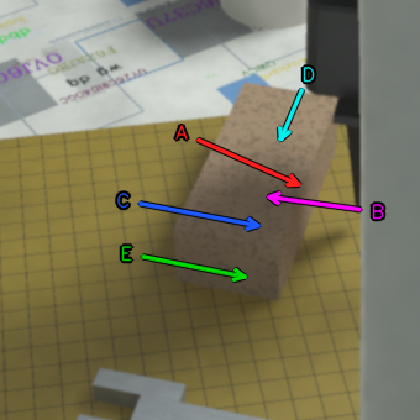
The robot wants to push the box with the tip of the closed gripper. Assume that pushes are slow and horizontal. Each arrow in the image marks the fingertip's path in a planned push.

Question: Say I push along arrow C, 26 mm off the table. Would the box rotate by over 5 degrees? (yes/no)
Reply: yes
